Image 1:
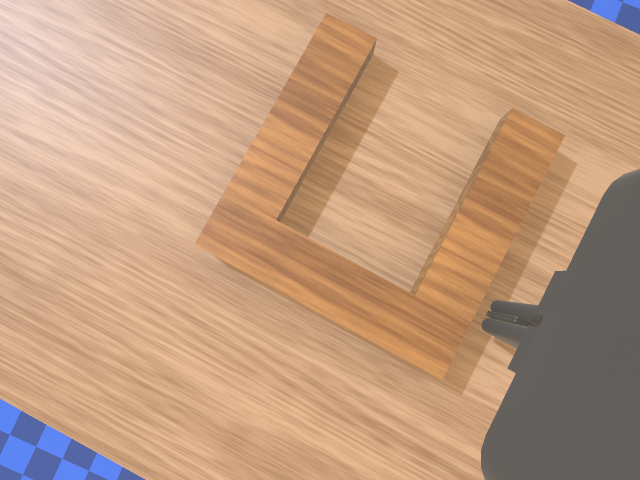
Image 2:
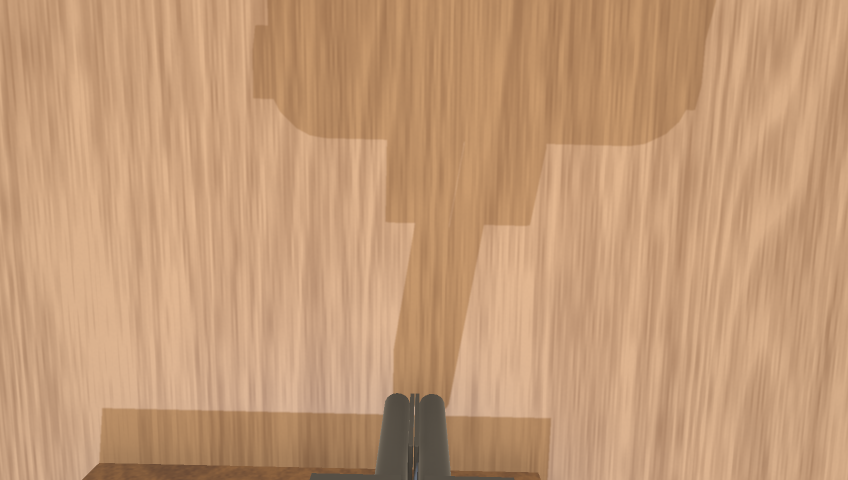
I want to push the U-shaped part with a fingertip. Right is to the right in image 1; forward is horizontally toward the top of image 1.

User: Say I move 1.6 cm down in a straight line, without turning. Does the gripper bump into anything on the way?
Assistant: Yes.
